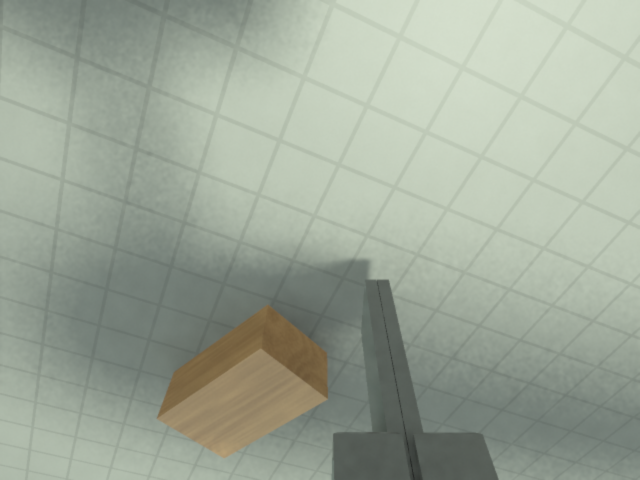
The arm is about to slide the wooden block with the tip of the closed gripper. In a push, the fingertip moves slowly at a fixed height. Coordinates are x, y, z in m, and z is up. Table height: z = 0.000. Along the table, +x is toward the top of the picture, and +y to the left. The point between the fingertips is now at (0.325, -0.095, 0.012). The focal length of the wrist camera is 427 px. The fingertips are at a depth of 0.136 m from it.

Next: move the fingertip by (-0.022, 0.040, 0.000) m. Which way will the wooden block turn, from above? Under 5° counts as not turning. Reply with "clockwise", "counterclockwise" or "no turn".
counterclockwise

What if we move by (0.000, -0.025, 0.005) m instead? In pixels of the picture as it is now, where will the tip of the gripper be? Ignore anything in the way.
(455, 315)

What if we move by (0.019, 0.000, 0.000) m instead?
(378, 255)
